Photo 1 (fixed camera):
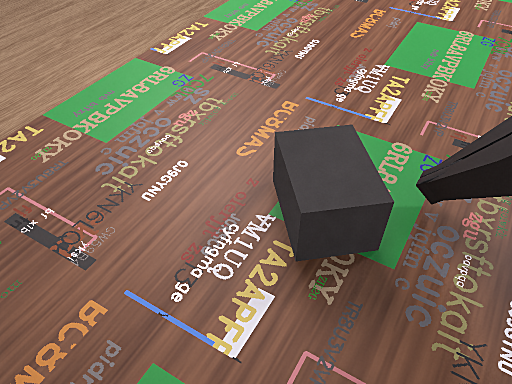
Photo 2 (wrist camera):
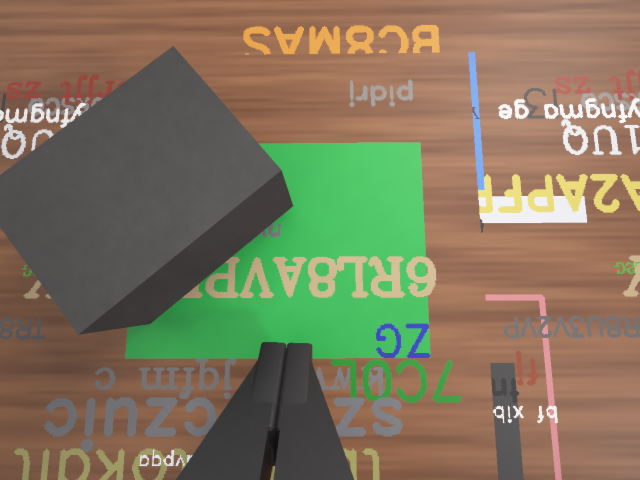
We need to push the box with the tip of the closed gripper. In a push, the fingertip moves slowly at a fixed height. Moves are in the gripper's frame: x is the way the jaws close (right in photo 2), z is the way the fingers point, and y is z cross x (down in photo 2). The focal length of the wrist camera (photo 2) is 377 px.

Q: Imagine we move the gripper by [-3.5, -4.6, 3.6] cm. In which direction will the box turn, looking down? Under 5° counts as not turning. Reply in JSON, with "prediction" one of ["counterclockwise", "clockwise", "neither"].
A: {"prediction": "counterclockwise"}
